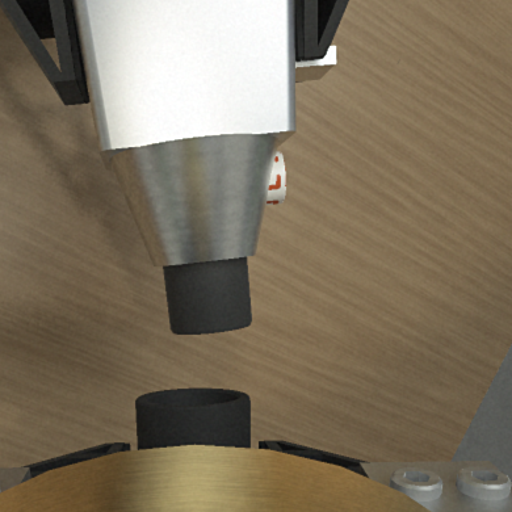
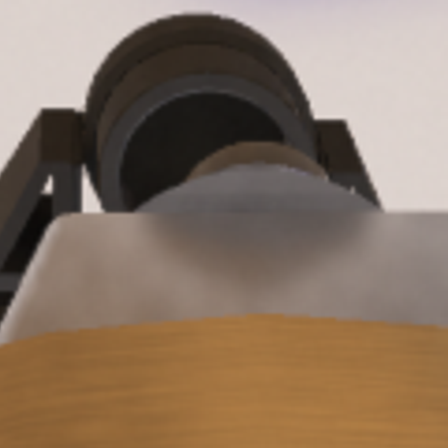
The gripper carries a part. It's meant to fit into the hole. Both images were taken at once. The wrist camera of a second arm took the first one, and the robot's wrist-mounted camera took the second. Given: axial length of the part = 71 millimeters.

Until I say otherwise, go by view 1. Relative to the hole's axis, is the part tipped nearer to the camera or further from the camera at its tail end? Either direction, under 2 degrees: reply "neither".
nearer
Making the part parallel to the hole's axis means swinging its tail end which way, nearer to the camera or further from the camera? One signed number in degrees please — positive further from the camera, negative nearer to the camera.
3
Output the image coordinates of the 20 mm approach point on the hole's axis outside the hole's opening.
[190, 292]
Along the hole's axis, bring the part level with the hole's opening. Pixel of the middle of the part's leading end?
[212, 396]
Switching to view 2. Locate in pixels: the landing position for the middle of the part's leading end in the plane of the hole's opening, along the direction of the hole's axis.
[247, 181]
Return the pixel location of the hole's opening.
[208, 179]
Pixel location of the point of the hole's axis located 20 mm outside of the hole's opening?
[221, 237]
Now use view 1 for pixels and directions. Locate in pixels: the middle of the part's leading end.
[211, 328]
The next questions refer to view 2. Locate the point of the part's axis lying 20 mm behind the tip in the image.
[258, 298]
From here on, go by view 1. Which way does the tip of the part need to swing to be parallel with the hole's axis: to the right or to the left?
left
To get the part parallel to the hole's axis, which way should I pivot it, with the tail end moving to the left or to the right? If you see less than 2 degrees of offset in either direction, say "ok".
right
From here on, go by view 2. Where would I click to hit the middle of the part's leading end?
[258, 218]
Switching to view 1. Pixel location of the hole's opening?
[192, 396]
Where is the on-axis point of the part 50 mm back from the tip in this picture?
[181, 32]
